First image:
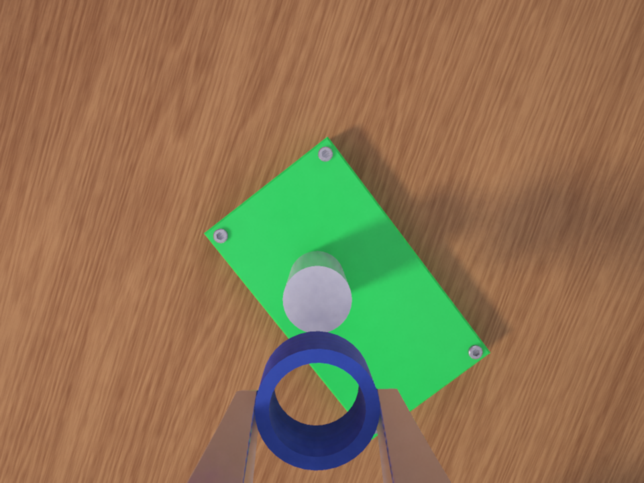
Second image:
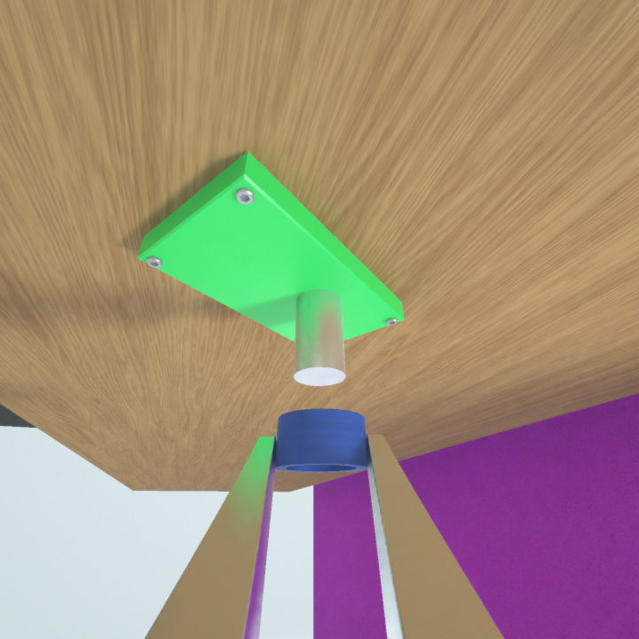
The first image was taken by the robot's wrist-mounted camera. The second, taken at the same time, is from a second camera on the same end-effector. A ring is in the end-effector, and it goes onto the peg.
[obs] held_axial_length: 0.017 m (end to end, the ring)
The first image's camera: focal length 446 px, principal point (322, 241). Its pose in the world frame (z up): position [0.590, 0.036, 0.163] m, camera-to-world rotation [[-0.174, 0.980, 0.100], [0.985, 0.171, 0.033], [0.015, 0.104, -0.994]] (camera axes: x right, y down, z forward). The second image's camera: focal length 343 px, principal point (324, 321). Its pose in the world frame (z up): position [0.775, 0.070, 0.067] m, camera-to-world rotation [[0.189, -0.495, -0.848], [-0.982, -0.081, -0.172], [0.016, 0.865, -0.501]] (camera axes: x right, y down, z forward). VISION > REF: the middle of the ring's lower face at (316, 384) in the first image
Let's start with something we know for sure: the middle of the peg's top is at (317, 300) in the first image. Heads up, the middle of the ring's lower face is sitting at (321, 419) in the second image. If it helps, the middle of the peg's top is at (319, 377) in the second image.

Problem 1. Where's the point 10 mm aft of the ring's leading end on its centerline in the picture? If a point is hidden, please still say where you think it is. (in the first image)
(317, 398)
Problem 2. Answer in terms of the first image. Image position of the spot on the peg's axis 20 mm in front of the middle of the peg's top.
(317, 315)
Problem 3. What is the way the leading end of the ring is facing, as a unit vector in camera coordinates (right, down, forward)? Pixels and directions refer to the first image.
[-0.03, -0.07, 1.00]
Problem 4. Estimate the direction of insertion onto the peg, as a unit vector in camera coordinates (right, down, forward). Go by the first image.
[-0.02, -0.10, 0.99]
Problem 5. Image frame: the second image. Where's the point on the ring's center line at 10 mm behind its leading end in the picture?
(321, 446)
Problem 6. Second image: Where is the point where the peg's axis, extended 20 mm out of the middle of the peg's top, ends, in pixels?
(320, 420)
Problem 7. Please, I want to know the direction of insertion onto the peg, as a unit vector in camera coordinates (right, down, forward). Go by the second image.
[-0.02, -0.87, 0.50]
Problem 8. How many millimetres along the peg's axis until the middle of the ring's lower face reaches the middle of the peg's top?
24.4 mm
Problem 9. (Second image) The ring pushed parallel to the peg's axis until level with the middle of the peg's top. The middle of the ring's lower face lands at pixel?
(320, 359)
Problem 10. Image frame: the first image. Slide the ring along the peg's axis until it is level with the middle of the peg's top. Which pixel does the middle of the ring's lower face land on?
(316, 355)
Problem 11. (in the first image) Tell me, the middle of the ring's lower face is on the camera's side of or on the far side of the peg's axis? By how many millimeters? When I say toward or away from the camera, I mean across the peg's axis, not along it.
20.0 mm to the far side
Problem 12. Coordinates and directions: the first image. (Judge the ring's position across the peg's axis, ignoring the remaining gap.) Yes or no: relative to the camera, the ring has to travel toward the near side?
Yes
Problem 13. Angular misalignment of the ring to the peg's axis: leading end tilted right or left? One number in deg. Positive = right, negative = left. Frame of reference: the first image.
-1
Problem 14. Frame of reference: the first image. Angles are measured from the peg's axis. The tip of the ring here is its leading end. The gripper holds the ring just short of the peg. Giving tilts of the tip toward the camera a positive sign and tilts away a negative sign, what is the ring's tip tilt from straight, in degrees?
-2°
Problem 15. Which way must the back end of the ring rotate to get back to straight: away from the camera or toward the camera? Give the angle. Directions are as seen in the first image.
Away from the camera, 2°
